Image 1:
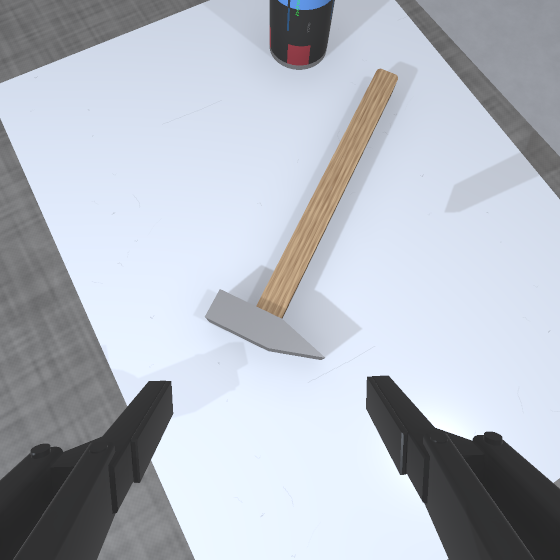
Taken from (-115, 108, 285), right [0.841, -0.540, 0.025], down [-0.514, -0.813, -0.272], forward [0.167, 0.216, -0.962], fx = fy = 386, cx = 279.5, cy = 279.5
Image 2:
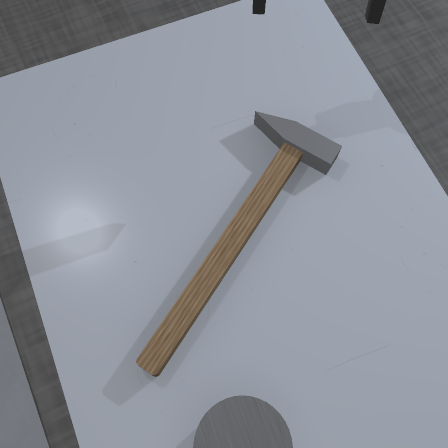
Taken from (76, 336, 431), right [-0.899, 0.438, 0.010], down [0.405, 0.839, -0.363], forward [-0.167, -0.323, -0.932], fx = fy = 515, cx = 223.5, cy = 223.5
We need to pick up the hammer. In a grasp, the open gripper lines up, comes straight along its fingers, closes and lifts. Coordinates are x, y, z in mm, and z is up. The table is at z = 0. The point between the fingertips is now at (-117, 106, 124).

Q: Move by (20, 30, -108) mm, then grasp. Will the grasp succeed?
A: Yes

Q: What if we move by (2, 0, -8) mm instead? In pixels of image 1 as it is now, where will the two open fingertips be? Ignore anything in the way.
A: (182, 393) and (366, 389)

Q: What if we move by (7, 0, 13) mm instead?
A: (181, 387) and (389, 382)

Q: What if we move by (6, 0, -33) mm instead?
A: (200, 388) and (360, 384)

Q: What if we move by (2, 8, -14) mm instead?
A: (175, 377) and (351, 373)

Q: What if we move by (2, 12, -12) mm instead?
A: (170, 369) and (347, 365)

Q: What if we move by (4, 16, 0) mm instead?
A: (163, 357) and (352, 353)

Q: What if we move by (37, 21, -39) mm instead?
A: (234, 320) and (380, 317)

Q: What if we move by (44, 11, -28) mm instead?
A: (256, 325) and (411, 322)
